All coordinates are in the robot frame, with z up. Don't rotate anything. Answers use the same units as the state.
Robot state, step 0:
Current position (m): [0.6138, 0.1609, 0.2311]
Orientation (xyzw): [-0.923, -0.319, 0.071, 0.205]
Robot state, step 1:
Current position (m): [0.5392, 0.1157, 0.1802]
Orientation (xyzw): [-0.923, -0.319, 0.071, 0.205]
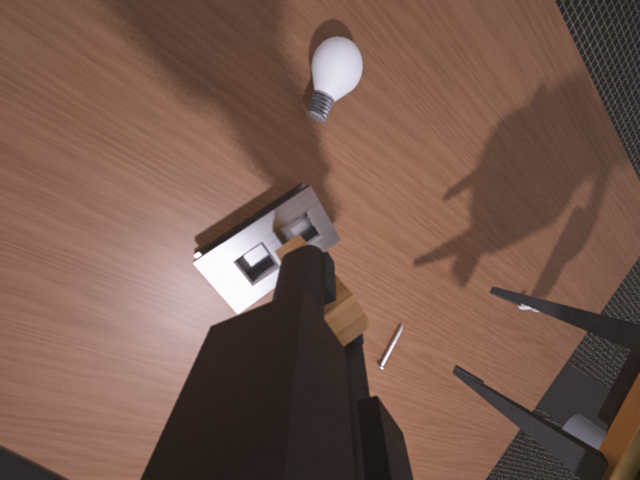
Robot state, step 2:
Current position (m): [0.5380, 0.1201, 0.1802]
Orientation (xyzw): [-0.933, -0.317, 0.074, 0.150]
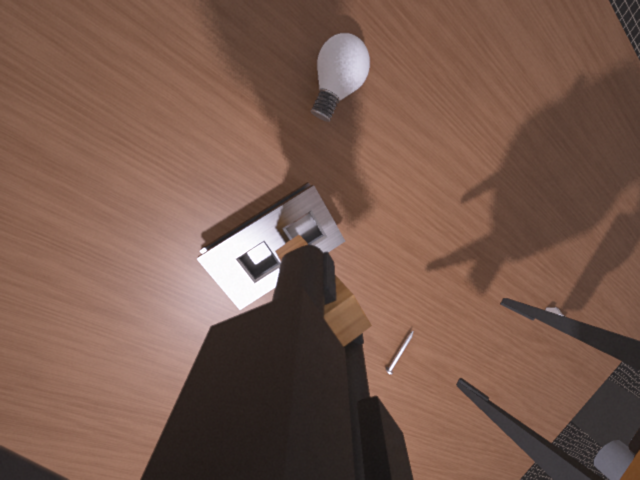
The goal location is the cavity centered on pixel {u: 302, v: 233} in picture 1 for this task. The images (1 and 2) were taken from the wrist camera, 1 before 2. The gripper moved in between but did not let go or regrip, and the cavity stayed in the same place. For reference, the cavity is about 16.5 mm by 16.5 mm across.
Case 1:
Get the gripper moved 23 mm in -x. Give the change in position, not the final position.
[-0.0230, 0.0000, 0.0000]
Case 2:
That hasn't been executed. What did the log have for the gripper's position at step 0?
[0.6138, 0.1609, 0.2311]
